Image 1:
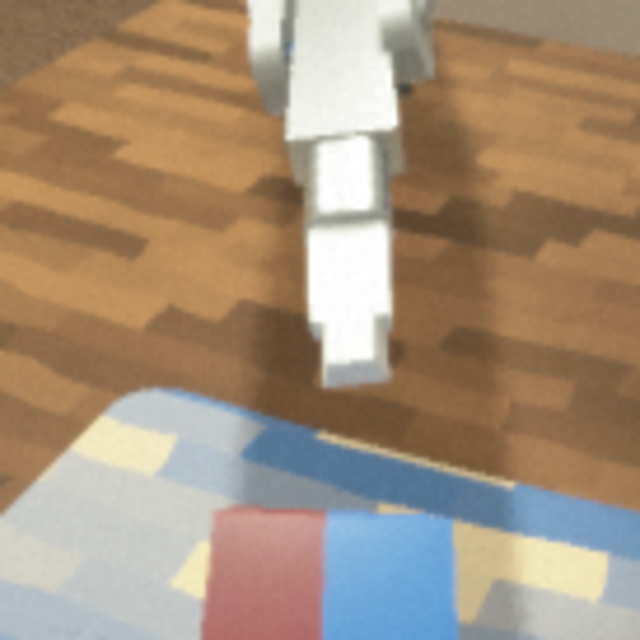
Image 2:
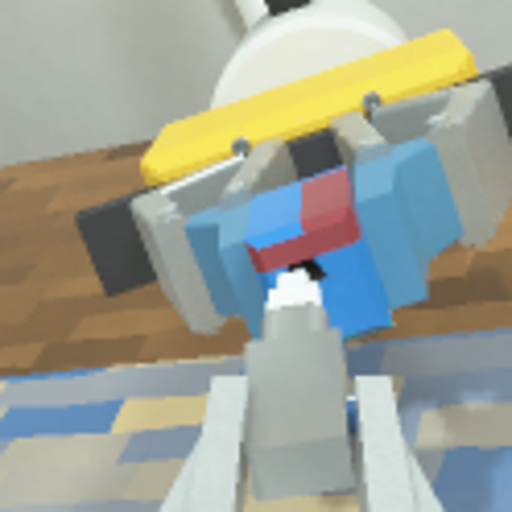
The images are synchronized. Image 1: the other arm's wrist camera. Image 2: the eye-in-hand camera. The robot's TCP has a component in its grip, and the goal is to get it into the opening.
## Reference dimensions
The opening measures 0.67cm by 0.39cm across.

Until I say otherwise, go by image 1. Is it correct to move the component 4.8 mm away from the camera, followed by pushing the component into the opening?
Not yet. Swing the component's tail end 3° right, pivoting on its tip. Twist it 10° counterclockwise, as seen from its tail end. Then make that move, and slide it straight in.
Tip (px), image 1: (352, 372)
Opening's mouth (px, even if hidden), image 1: (349, 556)
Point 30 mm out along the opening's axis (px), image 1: (355, 312)
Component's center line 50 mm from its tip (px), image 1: (343, 54)
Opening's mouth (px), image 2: (304, 272)
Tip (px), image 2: (293, 282)
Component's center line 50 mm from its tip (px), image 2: (299, 424)
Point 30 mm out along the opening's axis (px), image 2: (301, 342)
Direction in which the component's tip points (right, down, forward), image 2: [-0.02, -0.17, 0.98]
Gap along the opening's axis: 17.4 mm
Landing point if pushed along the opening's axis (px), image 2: (296, 247)
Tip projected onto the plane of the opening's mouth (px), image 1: (349, 524)

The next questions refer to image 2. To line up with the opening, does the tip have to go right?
Yes

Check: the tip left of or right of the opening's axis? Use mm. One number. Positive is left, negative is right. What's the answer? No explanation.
1.6
